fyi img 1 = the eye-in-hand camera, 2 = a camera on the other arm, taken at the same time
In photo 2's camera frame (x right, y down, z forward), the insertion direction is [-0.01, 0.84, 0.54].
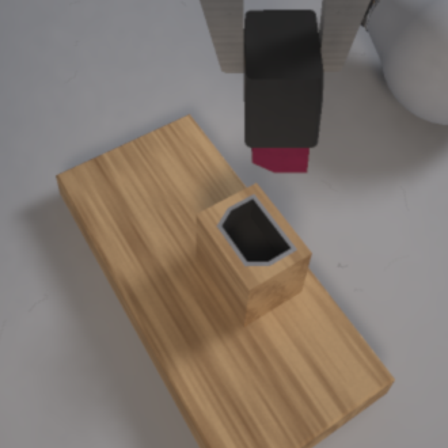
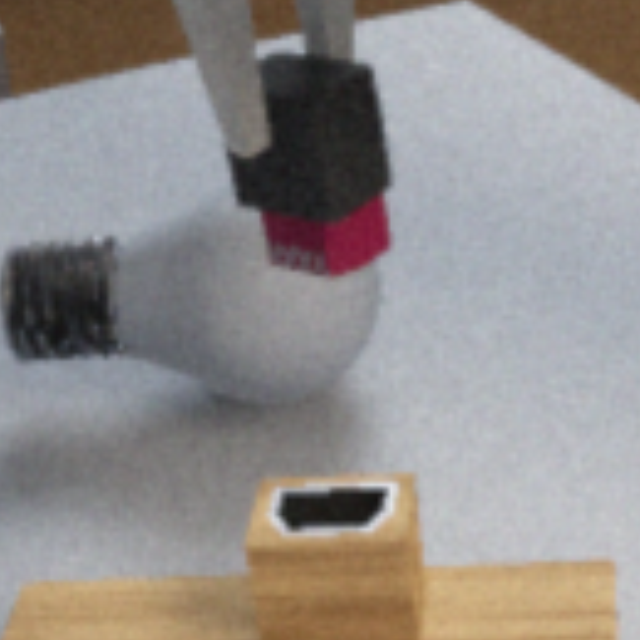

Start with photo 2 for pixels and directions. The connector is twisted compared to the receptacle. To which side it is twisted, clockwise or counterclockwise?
Clockwise

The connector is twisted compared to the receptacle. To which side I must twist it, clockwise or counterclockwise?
Counterclockwise

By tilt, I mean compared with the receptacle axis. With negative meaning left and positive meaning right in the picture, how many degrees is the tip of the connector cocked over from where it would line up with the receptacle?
3.5°

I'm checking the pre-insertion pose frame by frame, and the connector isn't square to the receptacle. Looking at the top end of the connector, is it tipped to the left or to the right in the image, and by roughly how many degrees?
To the left, about 3.5°
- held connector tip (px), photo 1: (277, 141)
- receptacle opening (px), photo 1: (253, 233)
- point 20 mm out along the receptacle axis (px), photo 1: (258, 190)
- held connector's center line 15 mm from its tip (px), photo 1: (280, 92)
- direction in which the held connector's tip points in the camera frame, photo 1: [0.04, 0.71, 0.71]
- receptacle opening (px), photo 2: (331, 508)
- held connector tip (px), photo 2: (324, 255)
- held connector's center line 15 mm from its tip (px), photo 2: (308, 161)
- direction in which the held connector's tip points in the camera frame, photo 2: [0.04, 0.81, 0.58]
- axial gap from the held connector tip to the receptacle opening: 43.0 mm
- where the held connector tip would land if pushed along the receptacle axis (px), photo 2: (354, 507)
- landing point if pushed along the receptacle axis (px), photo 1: (261, 243)
